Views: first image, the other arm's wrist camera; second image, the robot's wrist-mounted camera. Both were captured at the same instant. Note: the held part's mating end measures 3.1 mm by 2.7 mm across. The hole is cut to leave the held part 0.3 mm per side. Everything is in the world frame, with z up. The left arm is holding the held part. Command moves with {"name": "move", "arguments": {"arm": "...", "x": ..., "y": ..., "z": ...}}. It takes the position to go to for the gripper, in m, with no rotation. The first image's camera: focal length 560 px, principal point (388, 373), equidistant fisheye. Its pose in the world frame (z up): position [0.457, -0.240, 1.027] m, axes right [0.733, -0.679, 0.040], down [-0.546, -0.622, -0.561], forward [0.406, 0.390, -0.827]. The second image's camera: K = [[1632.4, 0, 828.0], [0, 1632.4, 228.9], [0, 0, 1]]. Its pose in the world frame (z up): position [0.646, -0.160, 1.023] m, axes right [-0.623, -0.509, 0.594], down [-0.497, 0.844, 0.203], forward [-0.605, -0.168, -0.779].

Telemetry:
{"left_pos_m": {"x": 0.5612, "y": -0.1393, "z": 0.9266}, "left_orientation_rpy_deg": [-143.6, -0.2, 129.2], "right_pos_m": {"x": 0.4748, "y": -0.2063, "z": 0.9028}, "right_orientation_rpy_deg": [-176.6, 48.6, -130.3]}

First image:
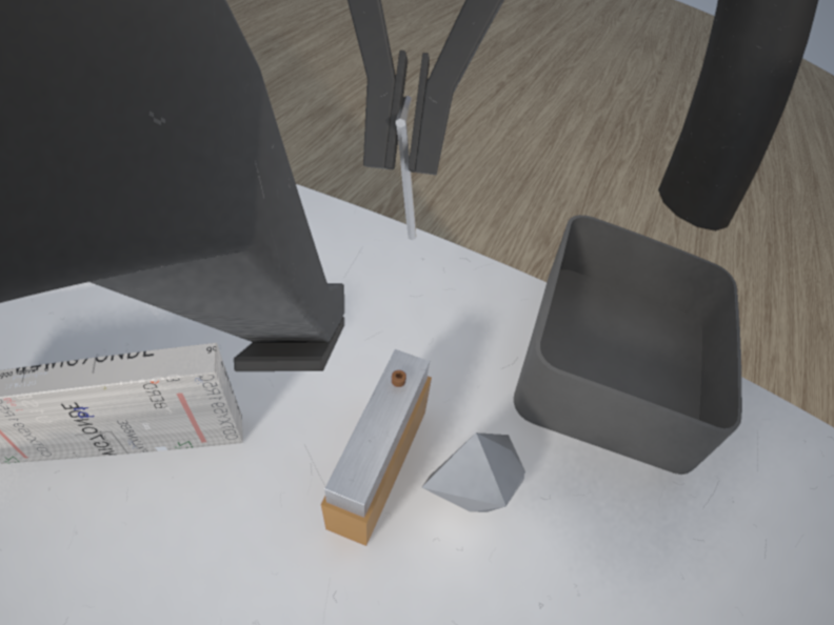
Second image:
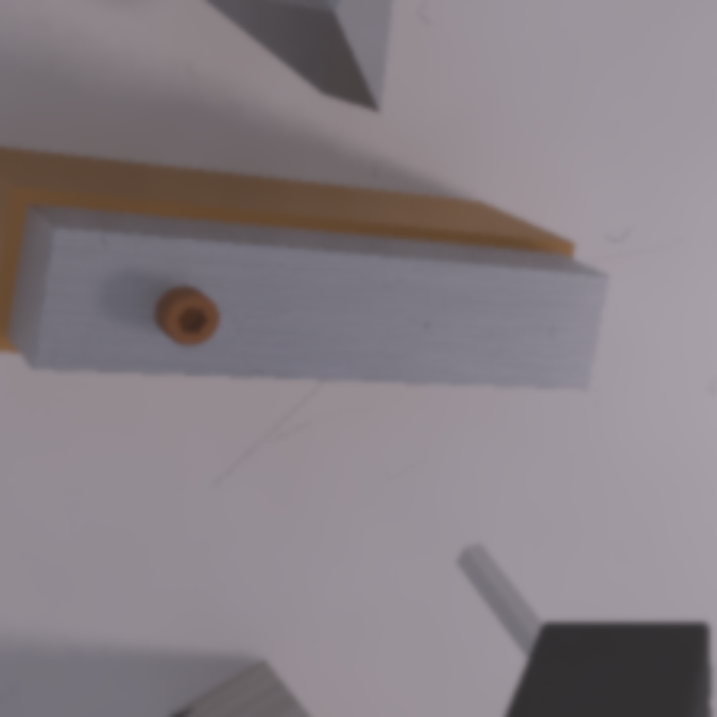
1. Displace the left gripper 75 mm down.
{"name": "move", "arguments": {"arm": "left", "x": 0.5612, "y": -0.1393, "z": 0.8516}}
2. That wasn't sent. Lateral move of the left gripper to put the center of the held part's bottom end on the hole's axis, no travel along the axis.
{"name": "move", "arguments": {"arm": "left", "x": 0.5612, "y": -0.1393, "z": 0.9266}}
